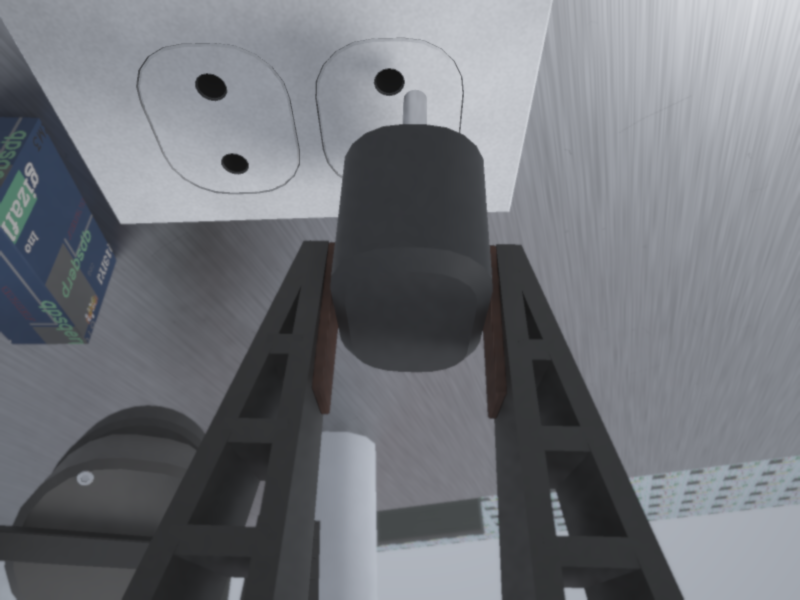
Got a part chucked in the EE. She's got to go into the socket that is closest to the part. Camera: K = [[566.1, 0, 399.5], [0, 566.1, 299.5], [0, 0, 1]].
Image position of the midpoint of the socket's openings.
(390, 123)
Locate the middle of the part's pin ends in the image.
(414, 137)
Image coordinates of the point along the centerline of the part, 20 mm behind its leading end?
(412, 214)
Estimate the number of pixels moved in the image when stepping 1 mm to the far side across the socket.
4.0
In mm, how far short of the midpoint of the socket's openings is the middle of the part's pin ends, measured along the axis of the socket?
6.9 mm
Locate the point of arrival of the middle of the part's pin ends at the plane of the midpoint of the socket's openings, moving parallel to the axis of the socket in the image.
(412, 116)
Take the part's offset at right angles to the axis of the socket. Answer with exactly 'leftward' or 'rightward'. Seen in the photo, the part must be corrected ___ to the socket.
leftward
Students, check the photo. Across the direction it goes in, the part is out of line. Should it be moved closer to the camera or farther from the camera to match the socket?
Farther
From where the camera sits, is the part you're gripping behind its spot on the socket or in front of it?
In front
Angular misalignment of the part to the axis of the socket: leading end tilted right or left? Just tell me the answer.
right
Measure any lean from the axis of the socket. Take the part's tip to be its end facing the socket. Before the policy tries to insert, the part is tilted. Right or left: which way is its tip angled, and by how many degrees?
Right, 4 degrees
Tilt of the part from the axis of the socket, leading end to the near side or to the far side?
near side
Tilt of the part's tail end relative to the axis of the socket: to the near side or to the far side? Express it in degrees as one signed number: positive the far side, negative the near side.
4
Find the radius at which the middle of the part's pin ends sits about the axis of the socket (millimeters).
4.9 mm
